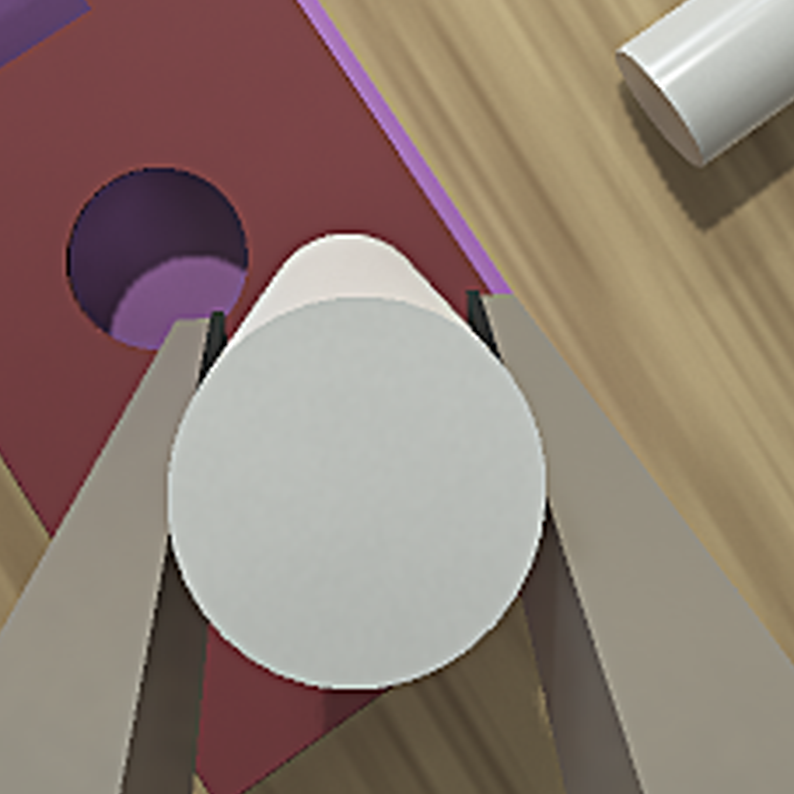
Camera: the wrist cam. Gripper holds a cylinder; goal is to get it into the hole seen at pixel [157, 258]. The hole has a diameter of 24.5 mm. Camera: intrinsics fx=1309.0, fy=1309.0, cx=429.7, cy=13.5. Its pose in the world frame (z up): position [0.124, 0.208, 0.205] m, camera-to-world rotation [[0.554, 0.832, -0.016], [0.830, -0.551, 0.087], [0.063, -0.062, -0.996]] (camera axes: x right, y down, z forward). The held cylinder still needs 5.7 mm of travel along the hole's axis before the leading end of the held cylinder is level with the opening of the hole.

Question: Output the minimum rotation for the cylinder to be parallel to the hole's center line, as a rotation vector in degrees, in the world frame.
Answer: [2, -1, 0]
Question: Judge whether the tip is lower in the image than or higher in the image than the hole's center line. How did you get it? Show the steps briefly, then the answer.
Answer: Tip at (347, 317), hole at (157, 258)
Gap along the axis ≈ 5.7 mm
Pushed straight in, it lands at (348, 312)
Its miss has a component of 54.6 px toward the bottom of the picture
Scale that way ≈ 7.56 px/mm
Offset = 54.6 / 7.56 = 7.2 mm
Answer: Lower
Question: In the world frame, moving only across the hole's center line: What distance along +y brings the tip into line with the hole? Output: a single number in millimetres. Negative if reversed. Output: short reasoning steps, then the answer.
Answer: Move right ≈ -25.9 mm, along [0.56, 0.83, 0.04]
Move toward the bottom of the picture ≈ -7.2 mm, along [0.83, -0.56, 0.06]
y: -25.9 × 0.83 + -7.2 × -0.56 = -17.5 mm
Answer: -17.5
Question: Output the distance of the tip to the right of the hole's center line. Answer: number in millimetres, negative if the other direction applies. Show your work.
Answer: Tip at (347, 317), hole at (157, 258)
Gap along the axis ≈ 5.7 mm
Pushed straight in, it lands at (348, 312)
Its miss has a component of 192.5 px right
Scale that way ≈ 7.44 px/mm
Offset = 192.5 / 7.44 = 25.9 mm
Answer: 25.9
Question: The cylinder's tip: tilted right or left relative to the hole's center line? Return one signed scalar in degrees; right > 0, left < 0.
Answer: -3
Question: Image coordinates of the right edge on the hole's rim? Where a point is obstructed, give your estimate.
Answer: (247, 258)
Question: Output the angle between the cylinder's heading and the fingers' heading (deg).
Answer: 21 deg
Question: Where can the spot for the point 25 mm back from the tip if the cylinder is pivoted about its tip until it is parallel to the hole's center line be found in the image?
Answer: (337, 340)
